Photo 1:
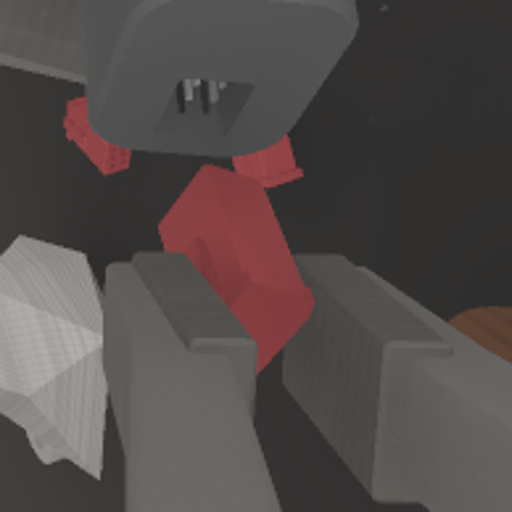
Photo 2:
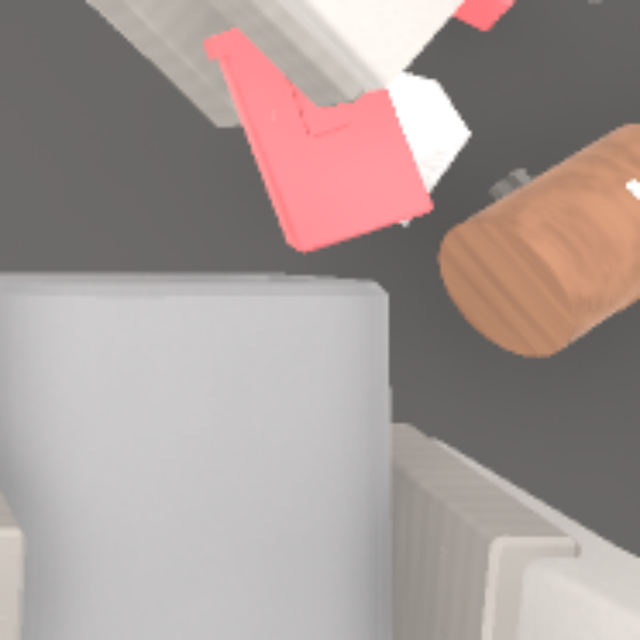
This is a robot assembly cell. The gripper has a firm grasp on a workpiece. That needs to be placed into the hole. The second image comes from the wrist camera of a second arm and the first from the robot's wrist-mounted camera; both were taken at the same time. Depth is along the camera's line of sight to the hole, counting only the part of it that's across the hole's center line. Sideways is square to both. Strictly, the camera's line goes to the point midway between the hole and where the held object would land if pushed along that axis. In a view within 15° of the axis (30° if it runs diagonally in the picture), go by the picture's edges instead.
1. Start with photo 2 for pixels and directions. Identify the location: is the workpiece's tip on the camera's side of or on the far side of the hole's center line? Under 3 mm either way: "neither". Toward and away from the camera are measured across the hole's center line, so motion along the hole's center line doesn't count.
far side

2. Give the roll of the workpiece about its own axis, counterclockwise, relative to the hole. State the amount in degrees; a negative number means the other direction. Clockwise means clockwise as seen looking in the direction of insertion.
-18

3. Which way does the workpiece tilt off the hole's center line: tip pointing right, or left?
right

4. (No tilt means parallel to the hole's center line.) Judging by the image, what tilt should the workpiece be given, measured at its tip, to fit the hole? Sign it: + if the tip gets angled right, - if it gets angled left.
-19°

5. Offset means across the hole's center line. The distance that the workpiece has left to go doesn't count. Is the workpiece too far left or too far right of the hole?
right

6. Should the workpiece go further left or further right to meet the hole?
left

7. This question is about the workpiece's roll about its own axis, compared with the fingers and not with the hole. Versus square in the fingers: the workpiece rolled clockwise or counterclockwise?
clockwise
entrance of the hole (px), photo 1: (202, 109)
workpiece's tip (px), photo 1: (208, 204)
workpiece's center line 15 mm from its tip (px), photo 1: (238, 290)
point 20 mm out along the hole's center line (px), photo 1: (221, 263)
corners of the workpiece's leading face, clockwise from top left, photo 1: (204, 161), (263, 180), (212, 245), (155, 227)
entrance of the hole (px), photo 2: (223, 277)
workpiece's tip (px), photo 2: (359, 228)
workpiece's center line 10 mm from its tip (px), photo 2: (320, 127)
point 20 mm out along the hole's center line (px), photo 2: (221, 53)
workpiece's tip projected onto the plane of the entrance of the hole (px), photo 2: (359, 275)
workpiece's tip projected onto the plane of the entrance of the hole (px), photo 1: (205, 174)

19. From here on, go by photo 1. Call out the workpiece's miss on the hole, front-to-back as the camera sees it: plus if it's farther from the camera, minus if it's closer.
+16 mm

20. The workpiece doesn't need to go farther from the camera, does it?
No, it doesn't.
